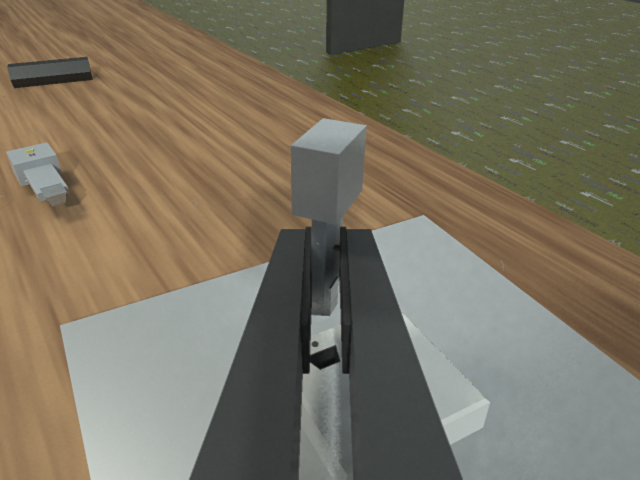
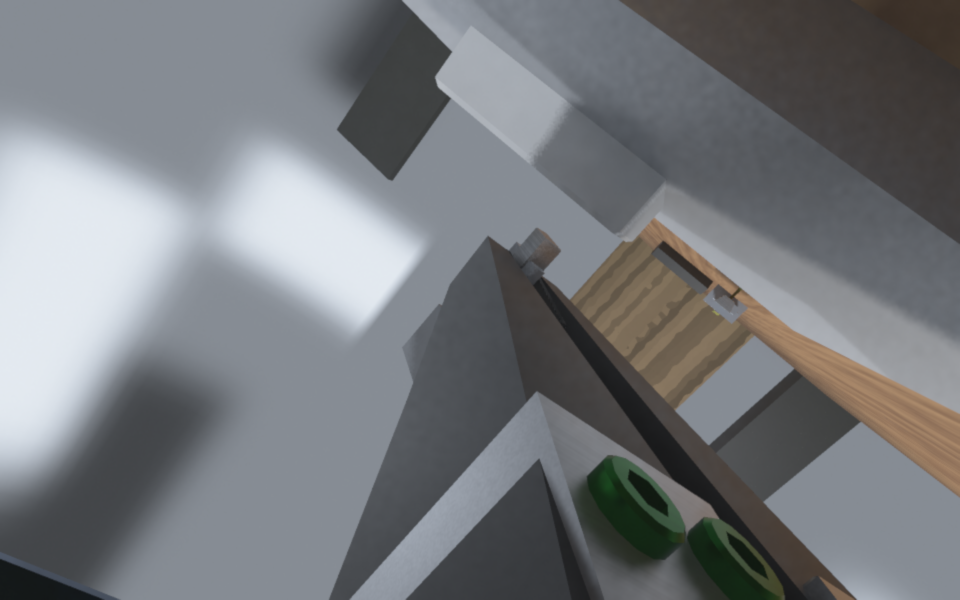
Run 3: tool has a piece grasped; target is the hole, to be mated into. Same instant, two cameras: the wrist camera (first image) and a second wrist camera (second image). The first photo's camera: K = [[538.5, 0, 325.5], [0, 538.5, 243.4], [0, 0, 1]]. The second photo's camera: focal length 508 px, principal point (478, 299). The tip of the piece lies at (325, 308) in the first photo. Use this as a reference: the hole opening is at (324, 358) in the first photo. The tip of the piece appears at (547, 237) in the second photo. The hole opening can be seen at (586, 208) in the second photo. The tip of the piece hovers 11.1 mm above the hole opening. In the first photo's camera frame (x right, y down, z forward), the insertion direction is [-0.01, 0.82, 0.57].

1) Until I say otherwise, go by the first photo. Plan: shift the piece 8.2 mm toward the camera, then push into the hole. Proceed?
Not yet. Turn the piece 39° clockwise, as seen from its tail end. Then make that move, and push it straight in.
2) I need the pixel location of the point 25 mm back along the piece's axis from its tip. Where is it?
(327, 231)
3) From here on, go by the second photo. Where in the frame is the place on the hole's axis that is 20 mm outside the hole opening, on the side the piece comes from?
(529, 275)
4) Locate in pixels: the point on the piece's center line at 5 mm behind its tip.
(534, 252)
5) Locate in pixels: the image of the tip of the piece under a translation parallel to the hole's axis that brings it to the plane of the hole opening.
(577, 201)
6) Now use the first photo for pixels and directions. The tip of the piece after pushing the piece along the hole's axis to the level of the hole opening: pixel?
(324, 337)
